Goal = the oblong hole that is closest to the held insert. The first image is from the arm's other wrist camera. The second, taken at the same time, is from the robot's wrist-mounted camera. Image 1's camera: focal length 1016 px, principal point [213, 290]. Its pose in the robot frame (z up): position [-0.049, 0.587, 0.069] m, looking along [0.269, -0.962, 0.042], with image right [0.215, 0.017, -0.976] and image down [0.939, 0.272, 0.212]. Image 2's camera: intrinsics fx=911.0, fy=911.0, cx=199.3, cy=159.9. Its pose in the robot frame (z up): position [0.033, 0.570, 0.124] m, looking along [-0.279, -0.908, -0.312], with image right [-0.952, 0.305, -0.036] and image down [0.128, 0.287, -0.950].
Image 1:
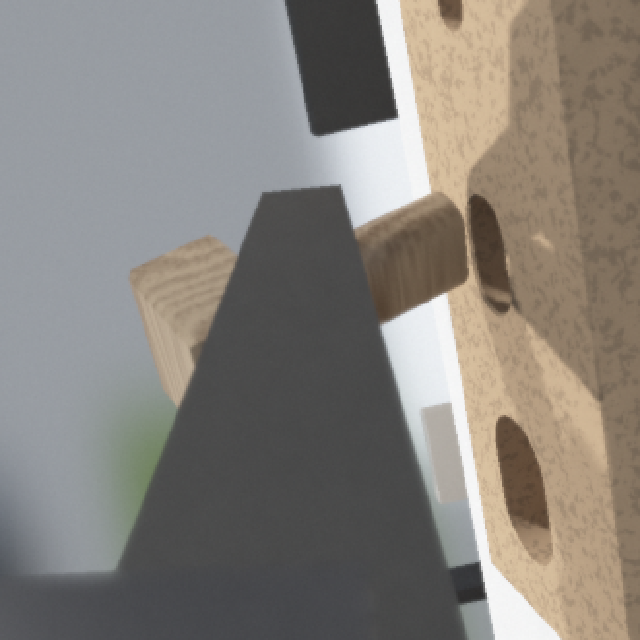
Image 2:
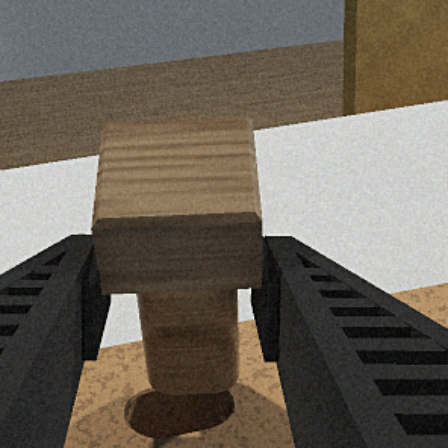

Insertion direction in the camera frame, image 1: [0.96, -0.26, 0.13]

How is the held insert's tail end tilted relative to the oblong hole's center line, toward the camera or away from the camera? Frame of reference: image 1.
Toward

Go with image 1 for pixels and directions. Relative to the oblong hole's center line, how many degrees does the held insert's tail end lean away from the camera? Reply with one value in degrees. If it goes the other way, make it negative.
-8

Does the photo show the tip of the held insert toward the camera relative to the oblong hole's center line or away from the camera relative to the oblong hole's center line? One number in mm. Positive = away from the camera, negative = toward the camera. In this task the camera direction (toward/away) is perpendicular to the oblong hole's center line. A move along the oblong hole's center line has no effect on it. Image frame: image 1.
2.0
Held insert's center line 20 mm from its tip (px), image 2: [187, 296]
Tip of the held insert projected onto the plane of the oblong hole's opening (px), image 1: [475, 231]
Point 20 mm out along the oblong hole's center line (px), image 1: [366, 289]

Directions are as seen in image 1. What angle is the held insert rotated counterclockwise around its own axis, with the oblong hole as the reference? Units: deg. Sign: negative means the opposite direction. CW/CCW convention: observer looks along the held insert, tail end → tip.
-17
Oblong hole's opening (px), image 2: [179, 407]

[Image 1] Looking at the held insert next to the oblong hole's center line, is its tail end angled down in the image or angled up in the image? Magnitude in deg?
10° down

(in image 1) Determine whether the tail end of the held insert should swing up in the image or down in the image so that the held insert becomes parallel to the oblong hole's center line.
Up
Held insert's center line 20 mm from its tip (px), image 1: [340, 290]
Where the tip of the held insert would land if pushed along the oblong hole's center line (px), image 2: [193, 391]
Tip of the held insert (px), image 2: [193, 371]
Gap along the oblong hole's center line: 4.7 mm
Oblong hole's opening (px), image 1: [487, 256]

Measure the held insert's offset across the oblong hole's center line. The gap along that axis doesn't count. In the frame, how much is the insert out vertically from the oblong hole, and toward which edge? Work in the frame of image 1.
4.3 mm, toward the top edge
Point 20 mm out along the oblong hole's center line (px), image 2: [180, 316]
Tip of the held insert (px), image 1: [448, 238]

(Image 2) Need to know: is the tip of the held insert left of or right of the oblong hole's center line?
Right
